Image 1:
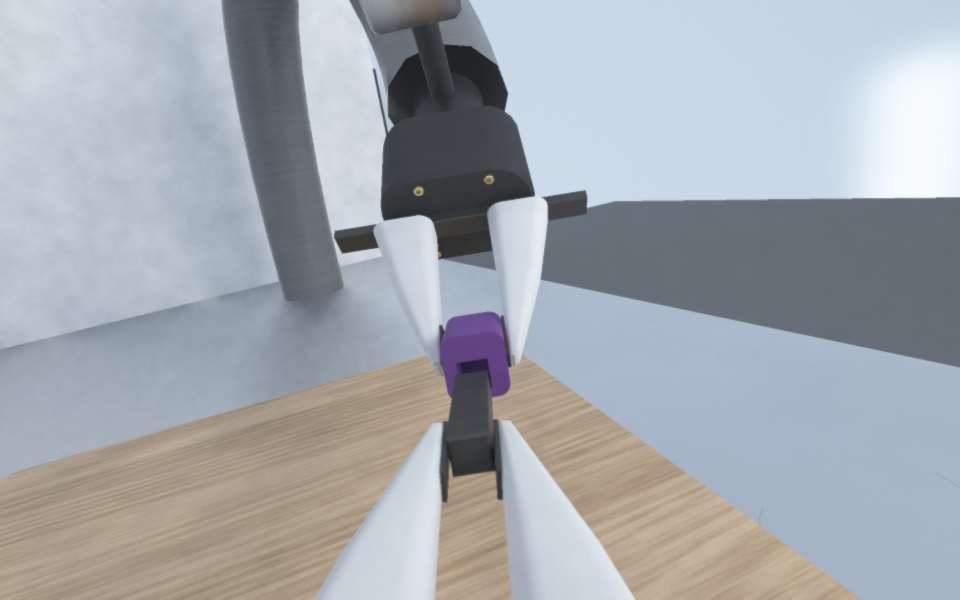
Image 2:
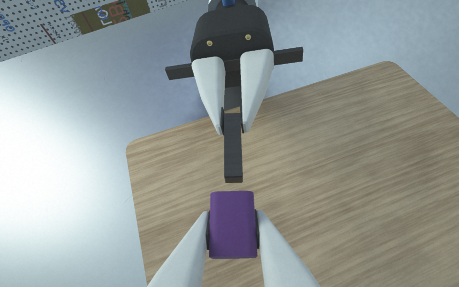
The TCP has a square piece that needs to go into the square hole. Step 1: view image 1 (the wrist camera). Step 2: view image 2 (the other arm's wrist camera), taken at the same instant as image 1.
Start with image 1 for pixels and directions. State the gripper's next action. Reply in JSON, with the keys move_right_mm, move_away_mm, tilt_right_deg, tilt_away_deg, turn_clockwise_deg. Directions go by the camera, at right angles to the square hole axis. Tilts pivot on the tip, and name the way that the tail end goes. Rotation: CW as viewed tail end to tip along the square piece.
{"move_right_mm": 0.0, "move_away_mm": 0.2, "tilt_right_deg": 0, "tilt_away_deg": 0, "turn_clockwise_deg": 0}
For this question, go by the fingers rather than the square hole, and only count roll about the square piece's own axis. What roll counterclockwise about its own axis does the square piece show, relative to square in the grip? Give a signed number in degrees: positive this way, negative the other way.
+7
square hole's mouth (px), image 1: (474, 375)
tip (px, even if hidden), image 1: (473, 386)
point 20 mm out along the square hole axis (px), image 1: (473, 396)
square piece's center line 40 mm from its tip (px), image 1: (471, 441)
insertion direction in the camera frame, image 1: [-0.01, -0.22, 0.97]
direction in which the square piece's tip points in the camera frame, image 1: [-0.01, -0.22, 0.98]
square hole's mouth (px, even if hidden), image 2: (234, 198)
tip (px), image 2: (233, 180)
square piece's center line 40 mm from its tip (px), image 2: (232, 126)
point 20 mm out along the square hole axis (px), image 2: (233, 168)
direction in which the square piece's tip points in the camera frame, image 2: [0.02, 0.89, -0.46]
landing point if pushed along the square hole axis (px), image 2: (234, 198)
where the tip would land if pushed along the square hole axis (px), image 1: (474, 375)
